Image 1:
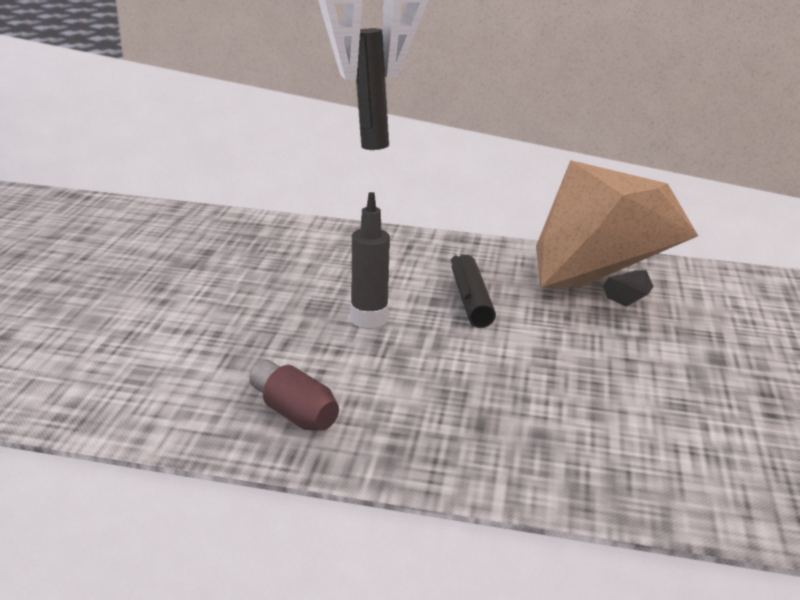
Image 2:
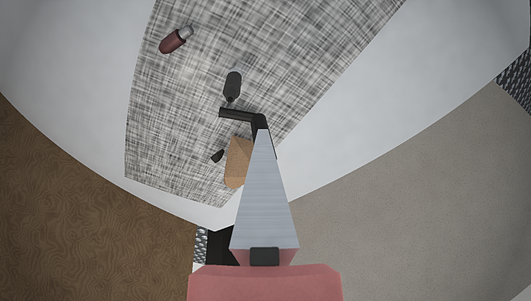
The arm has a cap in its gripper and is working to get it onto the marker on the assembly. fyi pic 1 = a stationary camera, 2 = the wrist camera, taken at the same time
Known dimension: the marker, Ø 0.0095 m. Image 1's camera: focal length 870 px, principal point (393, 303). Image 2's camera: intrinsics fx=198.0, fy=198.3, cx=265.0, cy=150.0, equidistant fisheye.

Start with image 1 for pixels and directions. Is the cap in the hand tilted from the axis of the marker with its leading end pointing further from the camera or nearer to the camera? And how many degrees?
nearer, 4 deg

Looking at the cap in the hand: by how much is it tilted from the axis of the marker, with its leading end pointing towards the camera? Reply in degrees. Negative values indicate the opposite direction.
4

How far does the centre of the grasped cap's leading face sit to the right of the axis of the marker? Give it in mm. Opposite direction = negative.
1.2

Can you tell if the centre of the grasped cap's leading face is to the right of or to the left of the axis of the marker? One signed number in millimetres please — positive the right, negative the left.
1.2

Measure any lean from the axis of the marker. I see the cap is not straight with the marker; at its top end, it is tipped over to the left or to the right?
It is tipped to the left.

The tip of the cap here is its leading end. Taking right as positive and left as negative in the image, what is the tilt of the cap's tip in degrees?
5°

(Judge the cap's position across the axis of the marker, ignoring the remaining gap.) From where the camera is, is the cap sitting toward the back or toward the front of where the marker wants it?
back

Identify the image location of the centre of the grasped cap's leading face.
(375, 146)

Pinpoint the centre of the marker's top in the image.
(371, 193)

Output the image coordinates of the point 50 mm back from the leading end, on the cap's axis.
(367, 32)

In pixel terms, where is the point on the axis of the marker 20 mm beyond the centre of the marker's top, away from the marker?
(372, 148)

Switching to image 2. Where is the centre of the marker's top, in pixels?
(229, 103)

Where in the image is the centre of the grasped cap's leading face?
(258, 119)

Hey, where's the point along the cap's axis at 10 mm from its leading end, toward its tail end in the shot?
(260, 125)

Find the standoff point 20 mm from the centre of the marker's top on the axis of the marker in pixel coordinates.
(227, 116)

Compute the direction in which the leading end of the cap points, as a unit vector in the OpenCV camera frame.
[-0.15, -0.66, 0.73]

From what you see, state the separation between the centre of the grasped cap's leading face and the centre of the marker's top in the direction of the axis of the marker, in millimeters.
11.3 mm

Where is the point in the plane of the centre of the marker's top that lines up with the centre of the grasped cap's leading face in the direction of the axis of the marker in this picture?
(258, 111)

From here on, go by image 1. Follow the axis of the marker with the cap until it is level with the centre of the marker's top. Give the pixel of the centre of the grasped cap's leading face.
(374, 170)
